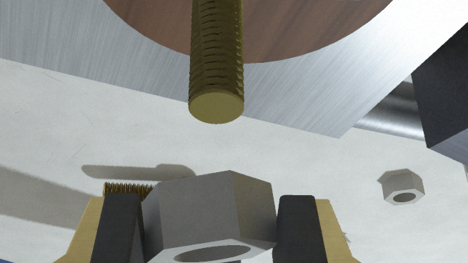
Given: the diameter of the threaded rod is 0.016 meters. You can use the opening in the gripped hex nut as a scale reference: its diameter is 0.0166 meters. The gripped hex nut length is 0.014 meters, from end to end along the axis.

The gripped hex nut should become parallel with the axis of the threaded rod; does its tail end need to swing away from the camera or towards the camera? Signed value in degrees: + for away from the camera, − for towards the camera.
-9.8
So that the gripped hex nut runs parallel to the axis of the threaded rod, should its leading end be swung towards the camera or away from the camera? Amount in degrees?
Away, 9.8°
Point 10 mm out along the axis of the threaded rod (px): (215, 139)
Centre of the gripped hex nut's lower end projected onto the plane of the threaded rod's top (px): (207, 77)
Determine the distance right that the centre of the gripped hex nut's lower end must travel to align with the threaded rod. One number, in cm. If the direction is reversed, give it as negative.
0.25
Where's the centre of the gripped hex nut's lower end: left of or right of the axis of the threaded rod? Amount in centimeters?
Left, 0.25 cm
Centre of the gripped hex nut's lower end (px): (204, 193)
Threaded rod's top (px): (216, 109)
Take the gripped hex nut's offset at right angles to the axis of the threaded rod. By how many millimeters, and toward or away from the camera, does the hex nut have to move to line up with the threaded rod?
13.4 mm away from the camera.
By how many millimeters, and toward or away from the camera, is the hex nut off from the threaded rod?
13.4 mm toward the camera.
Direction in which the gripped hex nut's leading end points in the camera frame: [-0.13, -0.94, 0.32]
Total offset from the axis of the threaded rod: 1.36 cm
